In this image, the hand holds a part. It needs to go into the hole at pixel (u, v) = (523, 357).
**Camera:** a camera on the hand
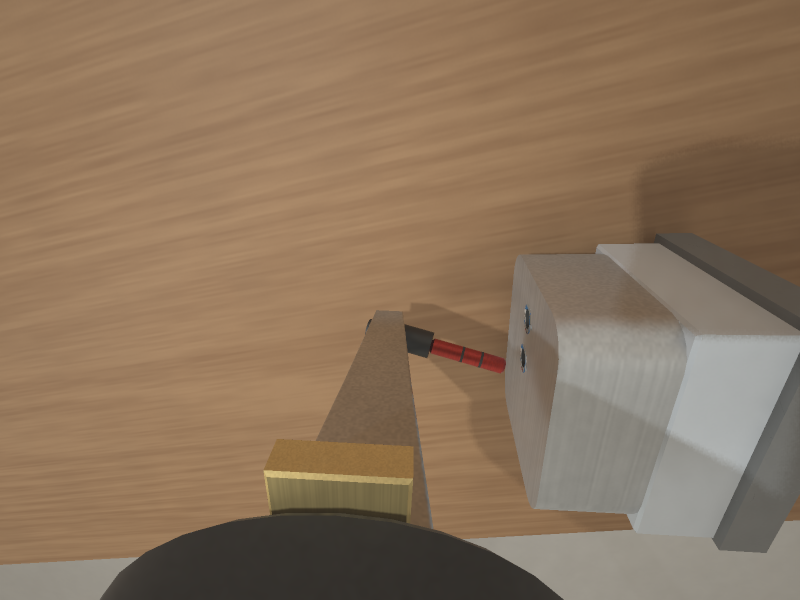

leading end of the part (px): (504, 366)
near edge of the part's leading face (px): (505, 366)
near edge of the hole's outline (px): (525, 357)
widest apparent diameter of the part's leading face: 11 px
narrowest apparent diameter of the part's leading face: 2 px
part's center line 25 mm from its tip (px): (442, 348)
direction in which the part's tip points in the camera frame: [0.96, 0.26, -0.13]

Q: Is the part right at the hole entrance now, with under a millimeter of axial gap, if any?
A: no
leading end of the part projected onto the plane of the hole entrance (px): (520, 366)

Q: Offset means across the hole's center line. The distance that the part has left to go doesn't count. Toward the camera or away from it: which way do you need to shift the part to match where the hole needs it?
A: Toward
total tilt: 15°
